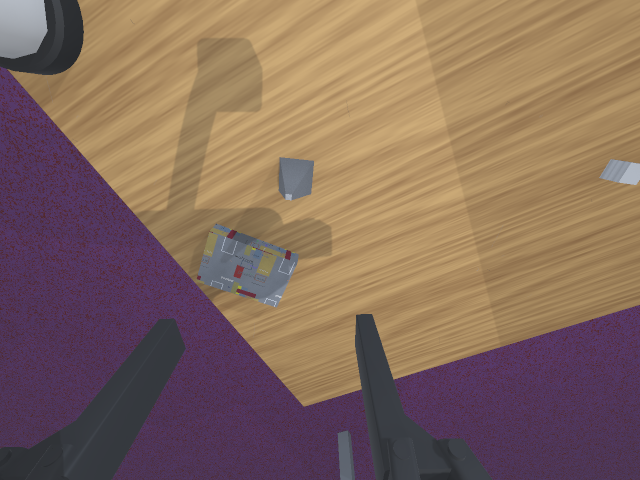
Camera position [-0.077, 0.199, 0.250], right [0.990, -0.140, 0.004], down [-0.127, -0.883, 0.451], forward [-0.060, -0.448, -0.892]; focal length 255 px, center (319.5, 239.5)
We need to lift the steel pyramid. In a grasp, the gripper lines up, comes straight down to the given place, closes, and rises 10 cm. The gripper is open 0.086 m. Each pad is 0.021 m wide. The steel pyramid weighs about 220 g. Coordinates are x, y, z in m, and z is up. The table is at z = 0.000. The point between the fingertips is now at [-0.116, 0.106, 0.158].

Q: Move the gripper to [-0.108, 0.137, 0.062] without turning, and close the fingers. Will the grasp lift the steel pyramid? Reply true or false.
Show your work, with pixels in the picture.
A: Open fingertips: [235, 207] and [346, 203]
Their height above the table: 0.062 m
Way in: clear.
The fingers overlap it by 0.005 m from their tips.
Width at the pads: 0.006 m
Once gripped, the pads press on it about 15° from head-on.
Weight: about 220 g
Center of mass: [294, 181], 0.001 m horizontally from the middle of where it's gripped
The pads can hold that.
Answer: true

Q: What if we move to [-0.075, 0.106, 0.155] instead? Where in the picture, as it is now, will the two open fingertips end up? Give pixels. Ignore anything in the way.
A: [263, 320] and [437, 316]

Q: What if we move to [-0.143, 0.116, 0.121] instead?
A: [161, 280] and [301, 276]

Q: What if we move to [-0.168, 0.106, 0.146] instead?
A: [101, 326] and [257, 322]

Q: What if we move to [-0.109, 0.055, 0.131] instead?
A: [238, 356] and [366, 353]

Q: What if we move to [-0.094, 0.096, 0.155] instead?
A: [231, 338] and [397, 335]

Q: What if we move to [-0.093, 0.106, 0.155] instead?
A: [227, 324] and [400, 320]

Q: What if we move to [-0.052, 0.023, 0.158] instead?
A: [329, 419] and [468, 416]
